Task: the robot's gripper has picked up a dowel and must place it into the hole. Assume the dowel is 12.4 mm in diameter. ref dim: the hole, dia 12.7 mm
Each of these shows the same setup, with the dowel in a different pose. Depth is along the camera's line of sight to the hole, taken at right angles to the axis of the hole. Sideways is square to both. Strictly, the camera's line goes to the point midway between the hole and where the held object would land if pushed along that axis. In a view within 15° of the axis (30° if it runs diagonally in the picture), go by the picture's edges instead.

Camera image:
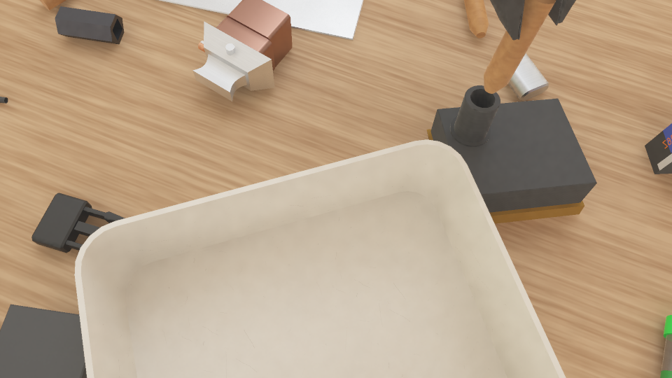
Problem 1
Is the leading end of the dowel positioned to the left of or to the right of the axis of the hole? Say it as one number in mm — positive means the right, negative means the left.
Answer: 2

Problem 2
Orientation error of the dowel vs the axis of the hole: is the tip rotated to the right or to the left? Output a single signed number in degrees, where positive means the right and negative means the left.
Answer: -5

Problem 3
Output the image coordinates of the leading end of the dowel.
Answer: (489, 89)

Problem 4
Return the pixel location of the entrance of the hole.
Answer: (482, 98)

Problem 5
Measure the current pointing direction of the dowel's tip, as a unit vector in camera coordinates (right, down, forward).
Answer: [-0.17, 0.58, 0.80]

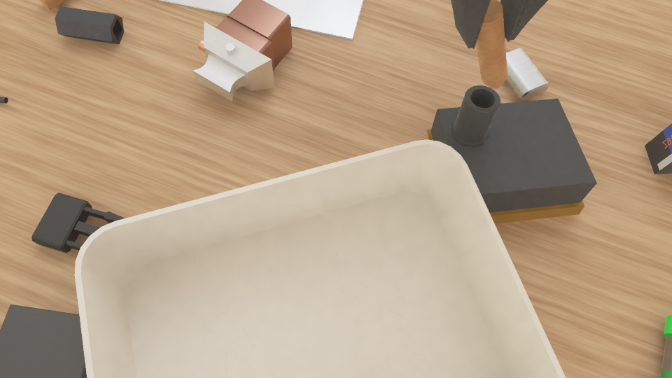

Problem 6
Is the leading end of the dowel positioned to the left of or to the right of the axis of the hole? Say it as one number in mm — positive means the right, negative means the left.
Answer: 3

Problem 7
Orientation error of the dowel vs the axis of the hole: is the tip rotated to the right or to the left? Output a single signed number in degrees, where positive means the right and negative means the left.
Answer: 16

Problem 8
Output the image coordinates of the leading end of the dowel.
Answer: (495, 84)

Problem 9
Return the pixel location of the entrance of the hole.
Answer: (482, 98)

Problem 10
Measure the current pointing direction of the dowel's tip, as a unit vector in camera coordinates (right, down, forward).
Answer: [0.32, 0.40, 0.86]

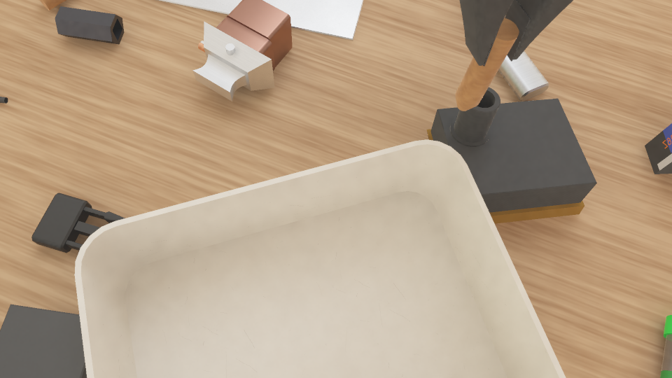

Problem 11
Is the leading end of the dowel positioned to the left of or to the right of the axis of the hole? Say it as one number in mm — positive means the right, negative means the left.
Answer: -8

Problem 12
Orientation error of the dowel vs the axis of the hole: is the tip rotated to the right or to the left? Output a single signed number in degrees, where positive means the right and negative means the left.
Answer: -6

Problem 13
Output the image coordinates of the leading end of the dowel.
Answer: (462, 106)

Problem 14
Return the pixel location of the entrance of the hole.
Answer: (482, 98)

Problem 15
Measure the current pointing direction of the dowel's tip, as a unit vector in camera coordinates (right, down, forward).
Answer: [-0.10, 0.46, 0.88]

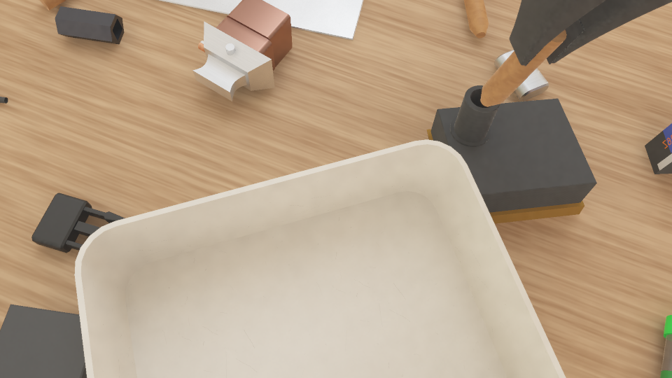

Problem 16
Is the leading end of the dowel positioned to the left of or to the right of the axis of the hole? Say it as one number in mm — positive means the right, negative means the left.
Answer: 2

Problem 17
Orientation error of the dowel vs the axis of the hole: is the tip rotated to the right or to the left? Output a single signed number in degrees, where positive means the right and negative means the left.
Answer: -15

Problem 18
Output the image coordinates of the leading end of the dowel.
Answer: (485, 101)

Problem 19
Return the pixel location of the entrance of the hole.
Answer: (482, 98)

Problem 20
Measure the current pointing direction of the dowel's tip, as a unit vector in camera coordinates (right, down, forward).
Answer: [-0.26, 0.41, 0.88]

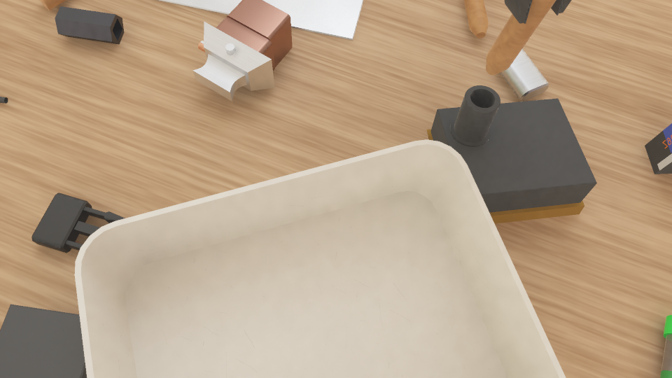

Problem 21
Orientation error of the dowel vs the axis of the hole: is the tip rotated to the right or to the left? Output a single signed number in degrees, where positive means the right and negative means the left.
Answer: -9

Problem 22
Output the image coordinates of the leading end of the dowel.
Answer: (491, 70)

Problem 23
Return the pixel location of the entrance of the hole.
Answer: (482, 98)

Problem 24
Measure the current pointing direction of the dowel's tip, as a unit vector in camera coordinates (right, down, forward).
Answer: [-0.18, 0.48, 0.86]

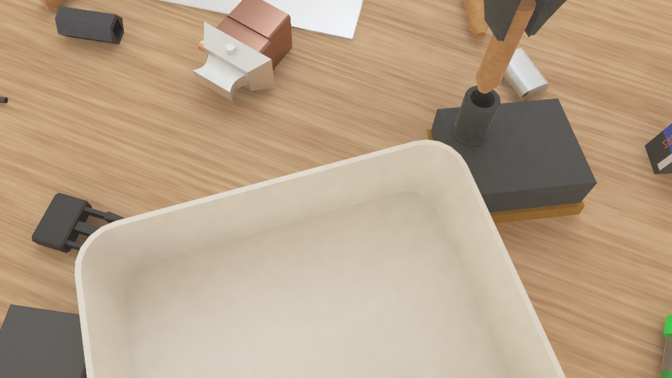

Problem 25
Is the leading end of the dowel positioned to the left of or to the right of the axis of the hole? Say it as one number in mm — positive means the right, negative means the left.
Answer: -1

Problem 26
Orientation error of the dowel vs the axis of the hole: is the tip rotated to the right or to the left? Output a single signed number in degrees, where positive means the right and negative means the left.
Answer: -2

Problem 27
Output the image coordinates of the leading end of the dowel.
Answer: (483, 89)

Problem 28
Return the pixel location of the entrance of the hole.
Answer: (482, 98)

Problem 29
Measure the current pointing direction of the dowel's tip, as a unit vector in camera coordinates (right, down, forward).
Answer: [-0.06, 0.53, 0.84]

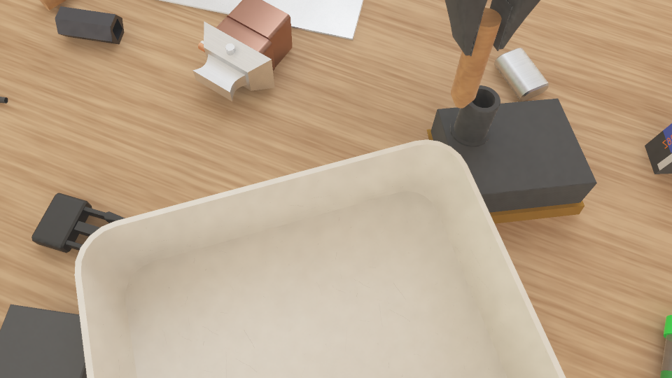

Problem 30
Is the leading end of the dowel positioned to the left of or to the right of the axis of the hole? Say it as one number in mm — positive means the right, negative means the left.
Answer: -10

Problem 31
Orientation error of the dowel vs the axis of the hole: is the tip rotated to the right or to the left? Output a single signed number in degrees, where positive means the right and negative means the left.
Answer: 2

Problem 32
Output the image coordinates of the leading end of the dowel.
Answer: (460, 103)

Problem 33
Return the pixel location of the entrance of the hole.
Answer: (482, 98)

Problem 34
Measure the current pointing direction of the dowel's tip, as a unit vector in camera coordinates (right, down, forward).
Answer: [-0.01, 0.55, 0.83]

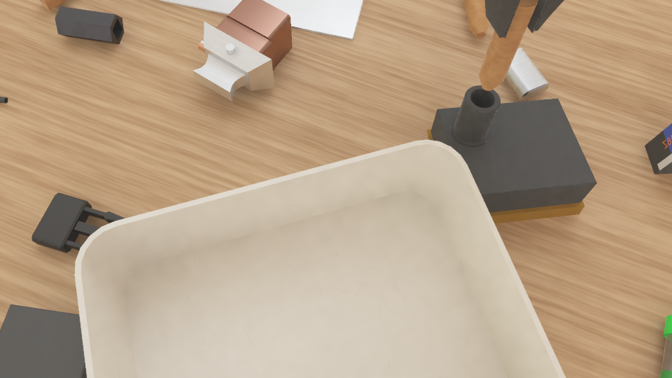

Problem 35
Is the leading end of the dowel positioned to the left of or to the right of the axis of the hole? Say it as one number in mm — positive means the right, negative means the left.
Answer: 0

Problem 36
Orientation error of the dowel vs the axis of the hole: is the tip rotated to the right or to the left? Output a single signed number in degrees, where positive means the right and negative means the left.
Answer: 0

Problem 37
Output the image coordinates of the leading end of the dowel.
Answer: (487, 86)

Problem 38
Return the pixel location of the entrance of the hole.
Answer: (482, 98)

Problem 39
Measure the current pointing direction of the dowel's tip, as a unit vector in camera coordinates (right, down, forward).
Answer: [-0.03, 0.52, 0.85]
